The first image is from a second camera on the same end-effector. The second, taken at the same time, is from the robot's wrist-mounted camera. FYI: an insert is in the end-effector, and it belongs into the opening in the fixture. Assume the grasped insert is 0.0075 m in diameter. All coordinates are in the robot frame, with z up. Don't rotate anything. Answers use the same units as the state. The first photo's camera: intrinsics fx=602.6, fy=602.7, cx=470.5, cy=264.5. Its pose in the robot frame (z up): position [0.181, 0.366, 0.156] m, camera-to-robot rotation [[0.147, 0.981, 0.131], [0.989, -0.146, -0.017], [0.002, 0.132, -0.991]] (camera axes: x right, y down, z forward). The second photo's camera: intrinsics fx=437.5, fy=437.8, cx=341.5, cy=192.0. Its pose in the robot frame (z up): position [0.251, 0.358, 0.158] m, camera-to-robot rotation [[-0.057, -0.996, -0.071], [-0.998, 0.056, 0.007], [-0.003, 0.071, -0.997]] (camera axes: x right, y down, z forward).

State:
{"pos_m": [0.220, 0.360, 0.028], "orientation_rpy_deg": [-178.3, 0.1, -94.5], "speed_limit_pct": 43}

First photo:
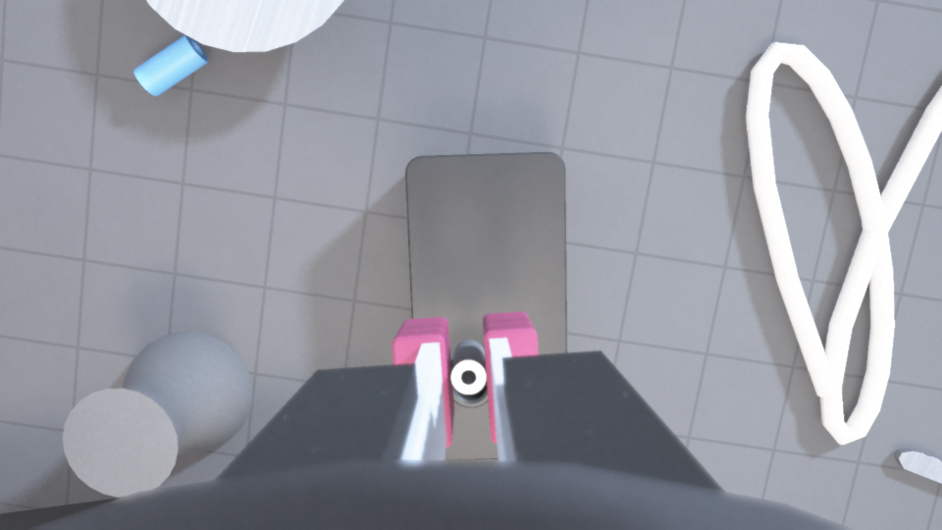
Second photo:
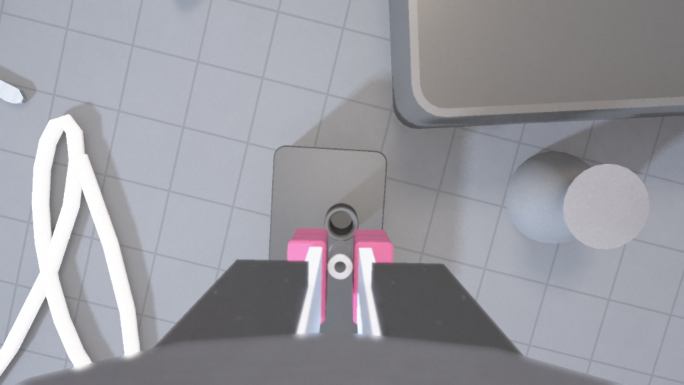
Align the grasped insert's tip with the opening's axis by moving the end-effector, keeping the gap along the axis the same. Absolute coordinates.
[0.229, 0.359, 0.028]
